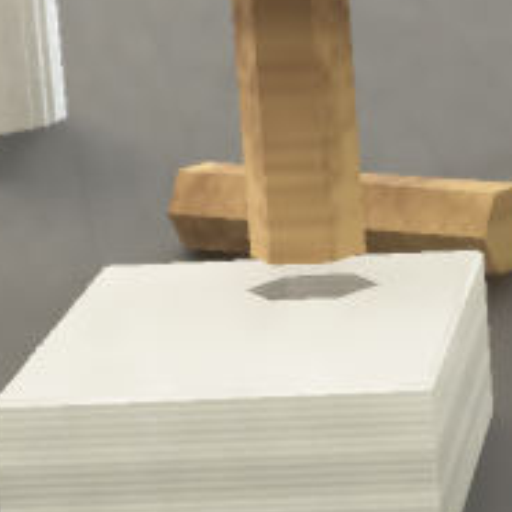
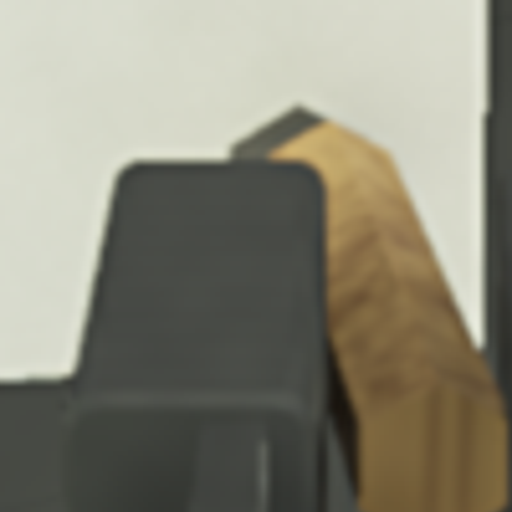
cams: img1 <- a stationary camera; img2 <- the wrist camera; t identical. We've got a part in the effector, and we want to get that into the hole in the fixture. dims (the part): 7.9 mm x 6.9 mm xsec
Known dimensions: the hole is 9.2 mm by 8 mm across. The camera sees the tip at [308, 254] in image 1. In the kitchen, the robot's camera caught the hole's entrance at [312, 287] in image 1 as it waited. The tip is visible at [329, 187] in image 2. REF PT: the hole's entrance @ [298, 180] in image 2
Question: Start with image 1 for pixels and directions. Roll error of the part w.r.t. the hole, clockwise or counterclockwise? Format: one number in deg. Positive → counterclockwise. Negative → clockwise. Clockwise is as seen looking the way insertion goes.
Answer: -2
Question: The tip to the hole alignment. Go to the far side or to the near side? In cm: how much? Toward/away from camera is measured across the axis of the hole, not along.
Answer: Near side, 0.15 cm
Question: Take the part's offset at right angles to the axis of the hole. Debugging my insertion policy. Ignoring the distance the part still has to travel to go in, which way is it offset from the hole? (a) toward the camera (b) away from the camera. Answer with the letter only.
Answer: b
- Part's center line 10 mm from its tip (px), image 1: [297, 108]
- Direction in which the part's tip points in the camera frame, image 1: [0.05, 0.96, 0.27]
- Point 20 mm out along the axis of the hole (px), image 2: [348, 328]
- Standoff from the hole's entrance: 0.20 cm
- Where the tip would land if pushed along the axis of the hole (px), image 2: [325, 174]
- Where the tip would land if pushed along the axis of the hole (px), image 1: [310, 282]
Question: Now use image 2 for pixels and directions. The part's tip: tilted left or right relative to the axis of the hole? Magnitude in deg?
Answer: 0°
